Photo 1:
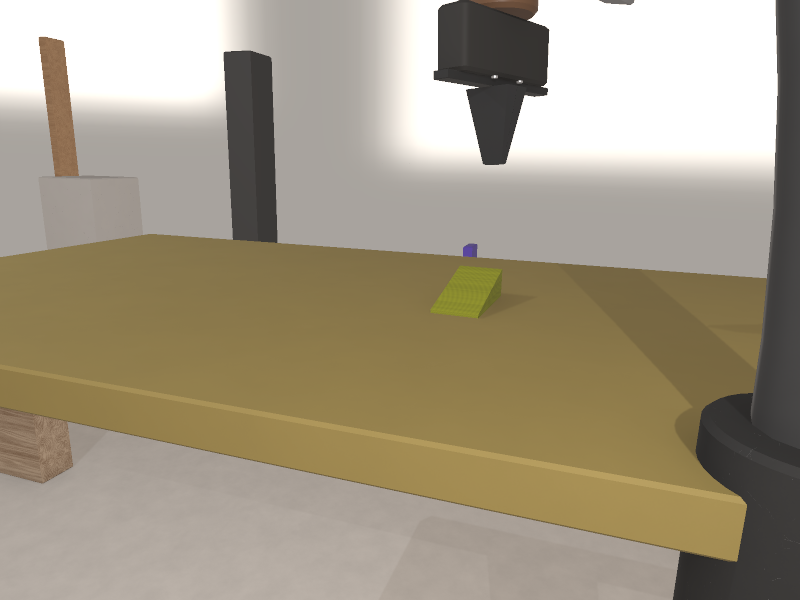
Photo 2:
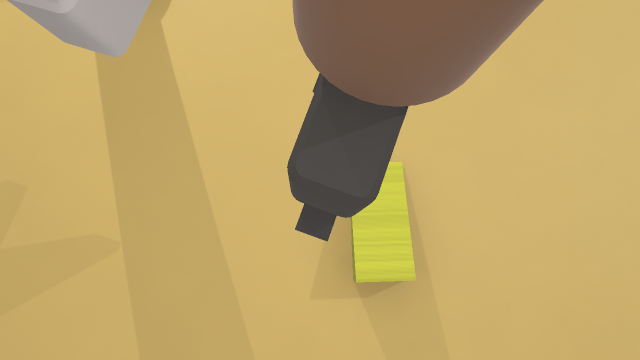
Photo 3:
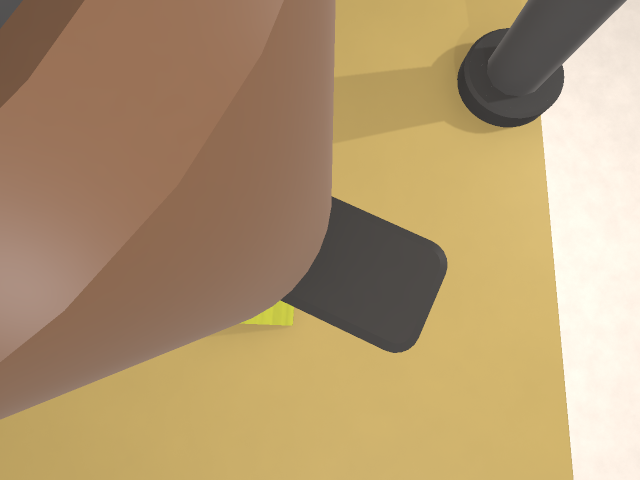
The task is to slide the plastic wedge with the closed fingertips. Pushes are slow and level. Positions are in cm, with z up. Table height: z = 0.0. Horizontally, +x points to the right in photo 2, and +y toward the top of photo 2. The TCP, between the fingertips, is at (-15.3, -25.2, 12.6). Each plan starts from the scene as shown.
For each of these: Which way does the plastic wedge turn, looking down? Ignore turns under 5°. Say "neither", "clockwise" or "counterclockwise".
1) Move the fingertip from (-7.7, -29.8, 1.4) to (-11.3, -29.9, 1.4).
counterclockwise
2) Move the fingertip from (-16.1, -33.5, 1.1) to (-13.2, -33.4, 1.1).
counterclockwise
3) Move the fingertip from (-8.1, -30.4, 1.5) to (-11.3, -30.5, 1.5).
neither
